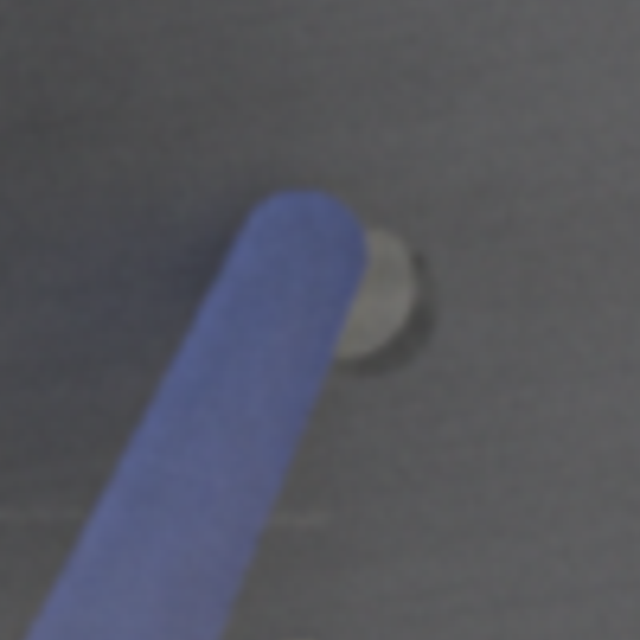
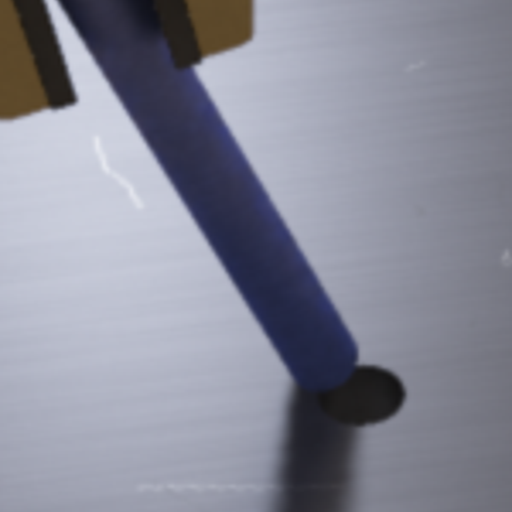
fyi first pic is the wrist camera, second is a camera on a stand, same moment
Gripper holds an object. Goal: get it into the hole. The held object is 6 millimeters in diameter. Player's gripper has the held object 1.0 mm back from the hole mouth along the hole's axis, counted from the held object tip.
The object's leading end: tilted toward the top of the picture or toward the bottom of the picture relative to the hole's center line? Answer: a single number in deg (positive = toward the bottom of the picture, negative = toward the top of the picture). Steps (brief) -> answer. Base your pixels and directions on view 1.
Leading end at (306, 247)
30 mm back along its center line: (183, 513)
If it were straight, that would be at (400, 327)
The difference has a component of 191.0 px toward the bottom of the picture
At about 26.1 px/mm, that's 191.0 / 26.1 = 7.3 mm
Its tail end leans asin(7.3 / 30) = 14° that way, so its leading end points toward the top of the picture
Answer: -14
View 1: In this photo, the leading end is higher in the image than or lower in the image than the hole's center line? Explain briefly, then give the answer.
Leading end at (306, 247), hole at (364, 304)
Gap along the axis ≈ 1.0 mm
Pushed straight in, it lands at (304, 245)
Its miss has a component of 59.6 px toward the top of the picture
Scale that way ≈ 21.06 px/mm
Offset = 59.6 / 21.06 = 2.8 mm
Answer: higher
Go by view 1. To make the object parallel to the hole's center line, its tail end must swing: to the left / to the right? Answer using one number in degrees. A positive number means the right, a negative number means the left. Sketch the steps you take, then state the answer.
Leading end at (306, 247)
30 mm back along its center line: (183, 513)
If it were straight, that would be at (400, 327)
The difference has a component of 210.5 px to the left
At about 26.24 px/mm, that's 210.5 / 26.24 = 8.0 mm
Its tail end leans asin(8.0 / 30) = 15° that way, so its leading end points to the right
Answer: 15
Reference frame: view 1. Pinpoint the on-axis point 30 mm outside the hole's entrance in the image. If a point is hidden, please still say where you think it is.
(470, 397)
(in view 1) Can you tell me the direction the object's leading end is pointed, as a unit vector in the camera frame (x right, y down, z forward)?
[0.18, -0.36, 0.92]
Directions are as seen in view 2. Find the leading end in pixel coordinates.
(325, 362)
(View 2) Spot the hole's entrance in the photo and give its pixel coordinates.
(361, 394)
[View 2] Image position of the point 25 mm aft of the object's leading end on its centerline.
(228, 202)
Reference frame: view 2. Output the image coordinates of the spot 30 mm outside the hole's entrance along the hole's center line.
(349, 114)
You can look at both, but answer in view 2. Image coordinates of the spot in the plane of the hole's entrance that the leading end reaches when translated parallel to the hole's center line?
(326, 371)
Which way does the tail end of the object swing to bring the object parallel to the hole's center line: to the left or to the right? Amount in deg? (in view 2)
16° right
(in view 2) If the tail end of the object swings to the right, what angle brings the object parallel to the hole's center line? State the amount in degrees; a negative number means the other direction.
16
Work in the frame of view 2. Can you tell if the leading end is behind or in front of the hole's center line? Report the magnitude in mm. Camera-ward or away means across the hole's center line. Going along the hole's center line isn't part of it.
2.9 mm behind
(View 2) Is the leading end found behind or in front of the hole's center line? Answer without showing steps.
behind
